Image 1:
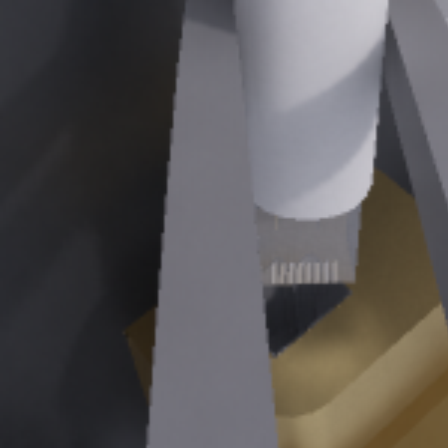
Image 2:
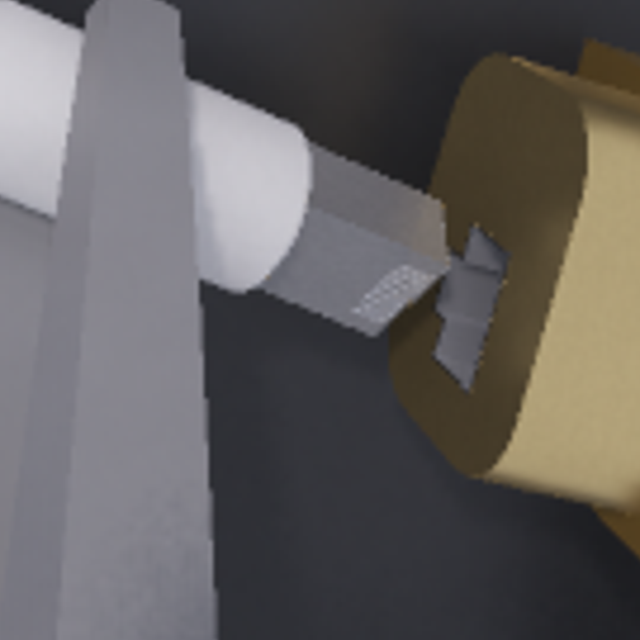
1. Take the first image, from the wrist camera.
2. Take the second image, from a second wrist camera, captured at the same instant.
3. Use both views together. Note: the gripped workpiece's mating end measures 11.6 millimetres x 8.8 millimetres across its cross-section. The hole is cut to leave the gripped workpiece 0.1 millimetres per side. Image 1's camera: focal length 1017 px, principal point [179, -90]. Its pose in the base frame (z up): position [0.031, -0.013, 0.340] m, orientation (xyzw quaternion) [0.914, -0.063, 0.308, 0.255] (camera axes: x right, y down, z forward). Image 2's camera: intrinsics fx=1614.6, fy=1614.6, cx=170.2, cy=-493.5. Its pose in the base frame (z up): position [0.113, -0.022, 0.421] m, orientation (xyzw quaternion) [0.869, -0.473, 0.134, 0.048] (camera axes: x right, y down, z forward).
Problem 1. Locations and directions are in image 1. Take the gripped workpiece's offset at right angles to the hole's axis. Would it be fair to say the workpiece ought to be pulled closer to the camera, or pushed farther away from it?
pulled
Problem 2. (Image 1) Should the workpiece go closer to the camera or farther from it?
Closer
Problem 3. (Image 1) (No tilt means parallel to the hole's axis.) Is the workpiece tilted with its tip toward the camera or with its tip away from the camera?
It's tilted 4° with its tip toward the camera.
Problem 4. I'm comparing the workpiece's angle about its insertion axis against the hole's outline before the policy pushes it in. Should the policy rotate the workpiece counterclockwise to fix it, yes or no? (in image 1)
Yes.
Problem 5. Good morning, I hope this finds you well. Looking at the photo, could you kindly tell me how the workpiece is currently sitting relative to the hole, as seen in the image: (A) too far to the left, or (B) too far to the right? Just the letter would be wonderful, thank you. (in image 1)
B
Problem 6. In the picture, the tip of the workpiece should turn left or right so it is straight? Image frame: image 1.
right
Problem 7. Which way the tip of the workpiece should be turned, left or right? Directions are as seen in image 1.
It should be turned to the right.
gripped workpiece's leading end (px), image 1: [300, 261]
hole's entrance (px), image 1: [293, 303]
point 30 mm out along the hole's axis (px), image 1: [273, 143]
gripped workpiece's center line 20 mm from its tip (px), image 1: [304, 139]
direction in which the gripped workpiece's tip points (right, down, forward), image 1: [0.04, 0.83, 0.55]
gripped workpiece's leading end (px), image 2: [410, 269]
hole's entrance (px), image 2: [471, 306]
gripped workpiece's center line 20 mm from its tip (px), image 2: [220, 188]
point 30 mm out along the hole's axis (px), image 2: [172, 228]
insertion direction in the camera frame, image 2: [0.90, 0.35, 0.25]
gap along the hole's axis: 7.0 mm
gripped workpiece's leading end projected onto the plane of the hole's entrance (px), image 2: [477, 287]
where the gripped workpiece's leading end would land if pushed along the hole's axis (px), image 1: [304, 294]
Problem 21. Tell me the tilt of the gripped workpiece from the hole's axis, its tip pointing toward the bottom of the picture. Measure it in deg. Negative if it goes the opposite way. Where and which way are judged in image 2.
+7
